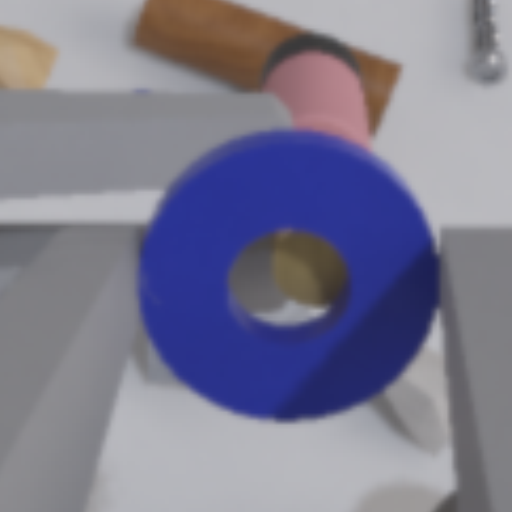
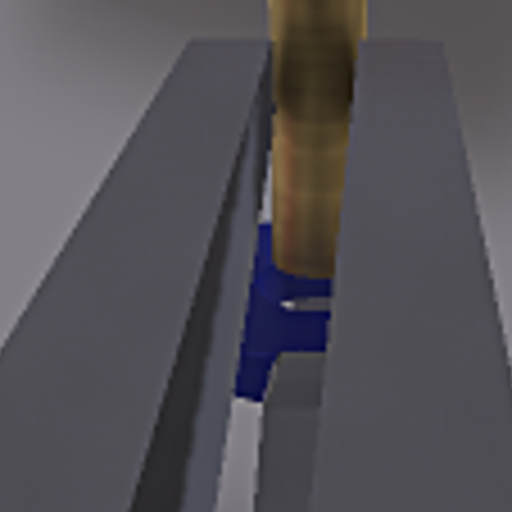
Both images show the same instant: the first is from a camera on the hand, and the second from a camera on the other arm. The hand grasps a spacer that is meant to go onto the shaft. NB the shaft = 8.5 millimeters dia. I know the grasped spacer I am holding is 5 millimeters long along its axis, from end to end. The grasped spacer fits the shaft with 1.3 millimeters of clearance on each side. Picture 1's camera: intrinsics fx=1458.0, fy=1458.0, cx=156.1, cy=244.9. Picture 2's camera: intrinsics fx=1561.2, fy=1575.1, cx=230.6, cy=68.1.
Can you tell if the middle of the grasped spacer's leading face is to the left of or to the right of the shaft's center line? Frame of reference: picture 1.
left
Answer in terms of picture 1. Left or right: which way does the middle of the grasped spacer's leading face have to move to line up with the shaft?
right
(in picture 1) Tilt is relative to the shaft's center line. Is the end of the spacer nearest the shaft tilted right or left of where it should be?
left
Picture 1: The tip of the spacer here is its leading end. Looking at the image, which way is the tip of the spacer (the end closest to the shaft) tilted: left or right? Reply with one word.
left
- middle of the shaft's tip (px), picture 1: [318, 266]
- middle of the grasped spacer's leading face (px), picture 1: [286, 268]
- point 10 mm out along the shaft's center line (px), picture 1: [320, 310]
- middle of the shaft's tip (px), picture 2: [320, 258]
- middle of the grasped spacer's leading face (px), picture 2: [319, 281]
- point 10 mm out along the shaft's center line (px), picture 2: [320, 360]
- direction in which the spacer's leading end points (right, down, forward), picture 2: [-0.03, -0.94, -0.33]
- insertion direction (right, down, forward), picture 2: [-0.02, -0.96, -0.28]
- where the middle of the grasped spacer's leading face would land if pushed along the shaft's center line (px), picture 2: [319, 272]
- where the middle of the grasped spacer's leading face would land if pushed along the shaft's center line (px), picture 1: [286, 265]
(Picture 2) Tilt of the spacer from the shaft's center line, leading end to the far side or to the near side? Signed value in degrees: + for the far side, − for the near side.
-3
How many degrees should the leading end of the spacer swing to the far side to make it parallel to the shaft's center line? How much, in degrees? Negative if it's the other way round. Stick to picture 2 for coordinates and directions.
3
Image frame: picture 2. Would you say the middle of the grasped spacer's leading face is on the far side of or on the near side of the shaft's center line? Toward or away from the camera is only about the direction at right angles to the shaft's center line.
near side
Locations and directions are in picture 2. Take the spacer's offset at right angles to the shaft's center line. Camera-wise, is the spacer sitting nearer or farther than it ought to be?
nearer
